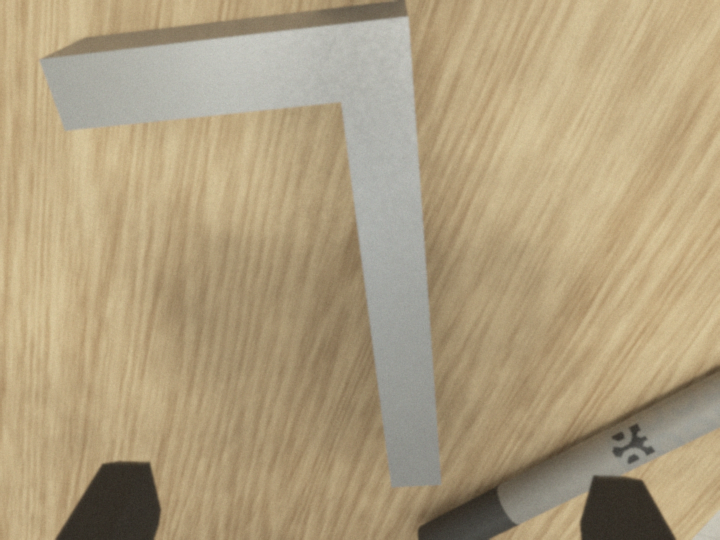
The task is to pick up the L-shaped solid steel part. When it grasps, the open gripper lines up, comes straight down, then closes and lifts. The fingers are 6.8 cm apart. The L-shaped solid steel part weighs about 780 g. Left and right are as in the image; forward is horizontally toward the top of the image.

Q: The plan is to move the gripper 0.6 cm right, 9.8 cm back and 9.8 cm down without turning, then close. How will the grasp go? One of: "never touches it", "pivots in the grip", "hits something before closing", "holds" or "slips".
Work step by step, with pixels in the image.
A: Open fingertips: (296, 452) and (478, 457)
Their height above the table: 0.9 cm
Way in: clear.
The fingers overlap it by 1.7 cm from their tips.
Width at the pads: 1.7 cm
Once gripped, the pads press on it head-on.
Weight: about 780 g
Center of mass: (344, 221), 9.8 cm horizontally from the middle of where it's gripped
That's more twist than the pads can resist.
Answer: pivots in the grip
